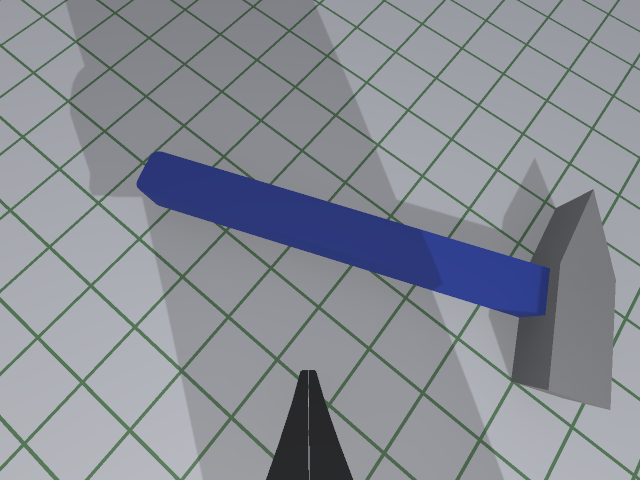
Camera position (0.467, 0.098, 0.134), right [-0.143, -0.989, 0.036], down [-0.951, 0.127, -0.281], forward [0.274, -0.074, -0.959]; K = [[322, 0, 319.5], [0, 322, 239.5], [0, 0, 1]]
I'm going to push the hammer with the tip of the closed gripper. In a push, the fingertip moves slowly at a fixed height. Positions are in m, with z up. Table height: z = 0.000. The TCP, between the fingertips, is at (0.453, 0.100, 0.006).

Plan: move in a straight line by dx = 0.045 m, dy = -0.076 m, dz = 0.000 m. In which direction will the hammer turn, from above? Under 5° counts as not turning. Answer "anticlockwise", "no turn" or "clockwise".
clockwise

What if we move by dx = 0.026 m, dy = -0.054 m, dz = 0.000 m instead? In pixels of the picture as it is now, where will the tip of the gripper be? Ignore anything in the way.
(431, 285)

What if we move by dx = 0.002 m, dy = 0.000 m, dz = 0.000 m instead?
(307, 370)
